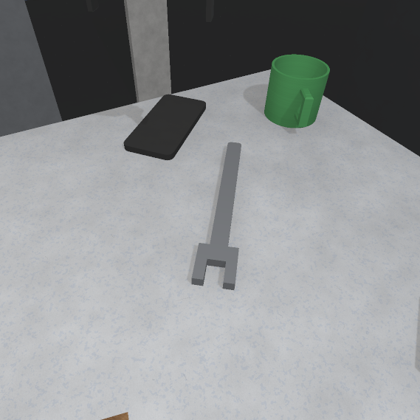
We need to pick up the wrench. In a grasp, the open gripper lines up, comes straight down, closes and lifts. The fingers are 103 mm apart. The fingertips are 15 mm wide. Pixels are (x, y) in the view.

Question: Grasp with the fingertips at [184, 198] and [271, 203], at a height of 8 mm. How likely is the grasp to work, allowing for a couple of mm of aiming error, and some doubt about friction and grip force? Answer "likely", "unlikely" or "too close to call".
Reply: too close to call
